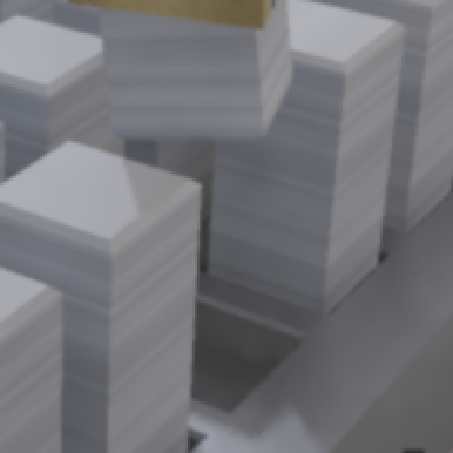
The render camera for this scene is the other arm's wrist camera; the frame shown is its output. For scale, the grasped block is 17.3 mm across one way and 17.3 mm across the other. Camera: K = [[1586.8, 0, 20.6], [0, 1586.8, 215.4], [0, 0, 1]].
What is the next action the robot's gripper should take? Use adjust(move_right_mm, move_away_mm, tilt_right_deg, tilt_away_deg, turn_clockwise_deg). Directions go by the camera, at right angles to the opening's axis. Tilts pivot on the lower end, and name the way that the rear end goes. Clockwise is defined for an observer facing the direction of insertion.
adjust(0.7, 0.5, 8, -4, 17)
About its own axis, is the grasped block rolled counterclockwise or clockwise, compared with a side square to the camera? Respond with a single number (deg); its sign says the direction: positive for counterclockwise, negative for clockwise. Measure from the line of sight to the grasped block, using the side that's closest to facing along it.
-15
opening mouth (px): [198, 345]
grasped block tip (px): [205, 113]
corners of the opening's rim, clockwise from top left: [92, 355], [172, 287], [303, 334], [228, 409]
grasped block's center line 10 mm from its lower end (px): [197, 31]
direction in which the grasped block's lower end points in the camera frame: [0.14, 0.90, 0.42]
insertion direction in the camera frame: [0.01, 0.87, 0.49]
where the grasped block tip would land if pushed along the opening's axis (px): [193, 346]
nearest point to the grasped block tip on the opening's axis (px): [211, 111]
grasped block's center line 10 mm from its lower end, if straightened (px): [210, 33]
